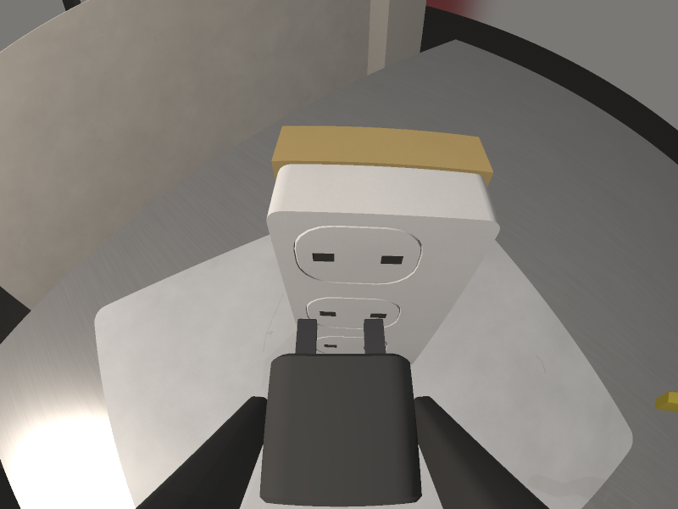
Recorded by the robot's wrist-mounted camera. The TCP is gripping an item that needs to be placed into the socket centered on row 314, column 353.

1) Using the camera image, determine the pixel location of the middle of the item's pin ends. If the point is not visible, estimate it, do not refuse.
(340, 321)
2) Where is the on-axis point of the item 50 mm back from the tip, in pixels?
(340, 474)
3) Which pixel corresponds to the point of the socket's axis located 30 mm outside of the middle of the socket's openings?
(350, 382)
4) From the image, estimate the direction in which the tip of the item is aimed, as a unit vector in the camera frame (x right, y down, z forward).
[0.00, -0.74, 0.67]
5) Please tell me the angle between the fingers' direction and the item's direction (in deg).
48°
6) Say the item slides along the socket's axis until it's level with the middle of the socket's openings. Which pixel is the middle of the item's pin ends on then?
(342, 281)
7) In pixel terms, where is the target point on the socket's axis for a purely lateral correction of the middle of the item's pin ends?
(352, 348)
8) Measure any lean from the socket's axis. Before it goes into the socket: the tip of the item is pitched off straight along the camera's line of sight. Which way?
Away from the lens
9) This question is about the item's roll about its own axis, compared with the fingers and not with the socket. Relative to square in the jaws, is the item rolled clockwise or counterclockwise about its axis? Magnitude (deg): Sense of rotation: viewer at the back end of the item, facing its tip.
0°
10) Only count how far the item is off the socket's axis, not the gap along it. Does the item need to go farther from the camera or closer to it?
Farther from the camera, by 29.0 mm.
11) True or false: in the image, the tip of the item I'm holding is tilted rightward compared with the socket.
False
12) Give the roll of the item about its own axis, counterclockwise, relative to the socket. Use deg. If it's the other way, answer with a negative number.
0
